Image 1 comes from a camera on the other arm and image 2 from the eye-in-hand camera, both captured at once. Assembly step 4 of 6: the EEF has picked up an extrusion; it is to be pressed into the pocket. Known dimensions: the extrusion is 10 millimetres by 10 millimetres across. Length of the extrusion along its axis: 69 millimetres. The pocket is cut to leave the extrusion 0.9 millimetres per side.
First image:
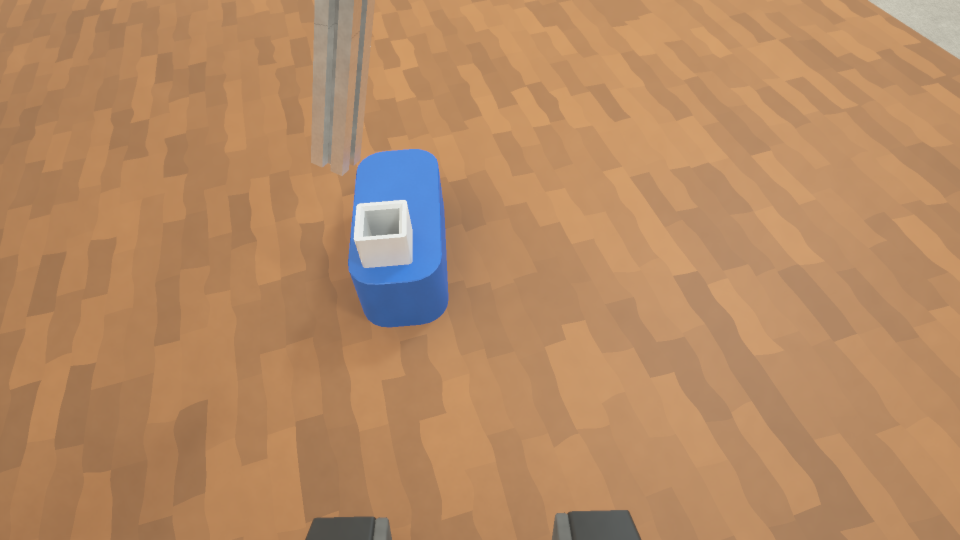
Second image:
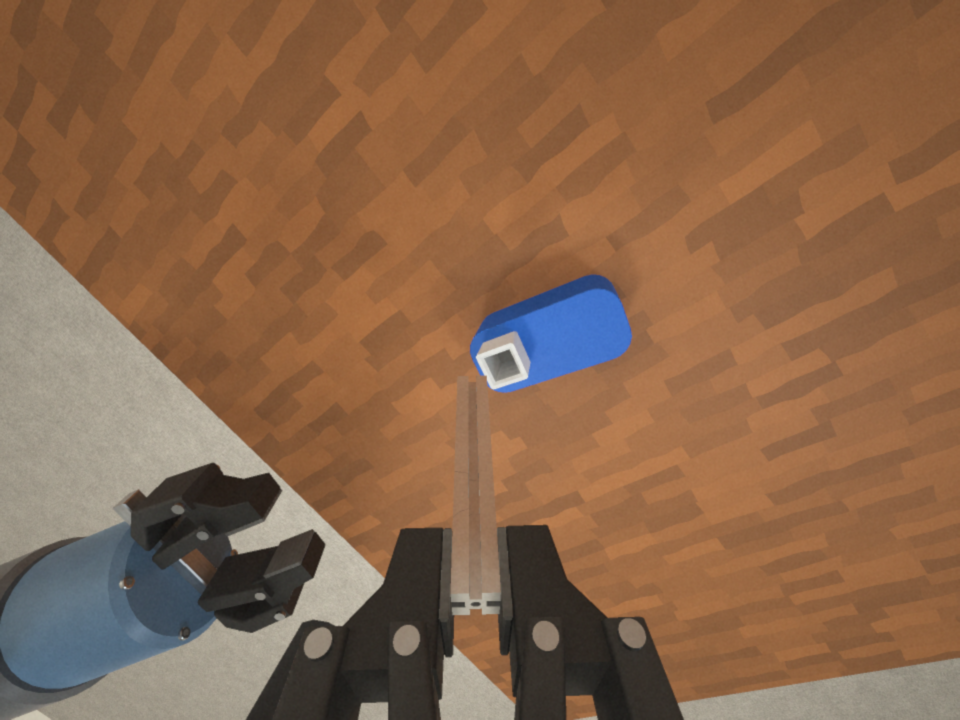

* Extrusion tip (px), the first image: (335, 161)
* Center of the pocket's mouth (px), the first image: (380, 219)
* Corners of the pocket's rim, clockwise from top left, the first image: (364, 208), (399, 205), (398, 231), (362, 234)
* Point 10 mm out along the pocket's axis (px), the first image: (375, 198)
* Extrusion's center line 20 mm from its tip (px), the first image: (339, 98)
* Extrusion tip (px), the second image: (472, 387)
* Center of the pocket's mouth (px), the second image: (501, 366)
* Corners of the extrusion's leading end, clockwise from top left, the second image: (457, 376), (486, 375), (486, 397), (458, 398)
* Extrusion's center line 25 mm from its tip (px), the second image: (473, 441)
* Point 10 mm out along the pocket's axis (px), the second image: (498, 377)
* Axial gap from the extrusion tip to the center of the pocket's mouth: 2.89 cm
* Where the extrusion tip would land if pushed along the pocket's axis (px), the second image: (486, 354)
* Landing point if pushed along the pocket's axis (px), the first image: (357, 229)
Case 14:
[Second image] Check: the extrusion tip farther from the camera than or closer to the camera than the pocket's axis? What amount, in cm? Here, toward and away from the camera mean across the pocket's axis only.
0.31 cm closer
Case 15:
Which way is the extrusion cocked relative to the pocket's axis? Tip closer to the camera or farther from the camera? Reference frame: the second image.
Closer
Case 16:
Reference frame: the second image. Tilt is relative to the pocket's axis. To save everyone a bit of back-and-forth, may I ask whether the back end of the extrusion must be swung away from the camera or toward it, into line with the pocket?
Toward
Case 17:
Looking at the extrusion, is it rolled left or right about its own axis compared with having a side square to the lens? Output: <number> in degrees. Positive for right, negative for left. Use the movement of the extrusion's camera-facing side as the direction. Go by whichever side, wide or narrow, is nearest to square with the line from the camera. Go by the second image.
0
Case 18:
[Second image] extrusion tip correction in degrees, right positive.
15
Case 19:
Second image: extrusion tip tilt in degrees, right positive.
-15
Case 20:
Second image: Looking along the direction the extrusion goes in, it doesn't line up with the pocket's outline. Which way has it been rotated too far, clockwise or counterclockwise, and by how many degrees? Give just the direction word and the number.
clockwise 26
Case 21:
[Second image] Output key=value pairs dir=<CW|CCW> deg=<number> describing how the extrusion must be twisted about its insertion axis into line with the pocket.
dir=CCW deg=26
